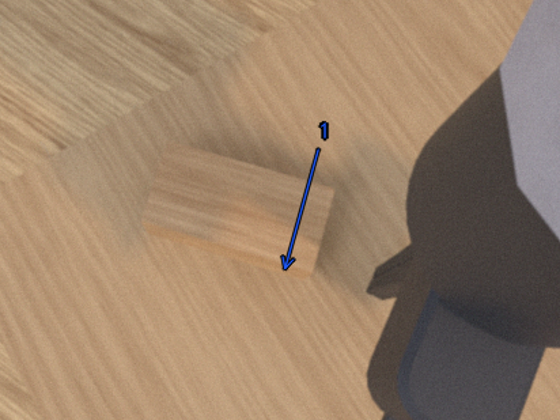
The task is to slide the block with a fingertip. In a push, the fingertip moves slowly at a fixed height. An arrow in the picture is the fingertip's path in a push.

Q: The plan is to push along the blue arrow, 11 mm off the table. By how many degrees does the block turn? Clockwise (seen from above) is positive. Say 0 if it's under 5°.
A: 46
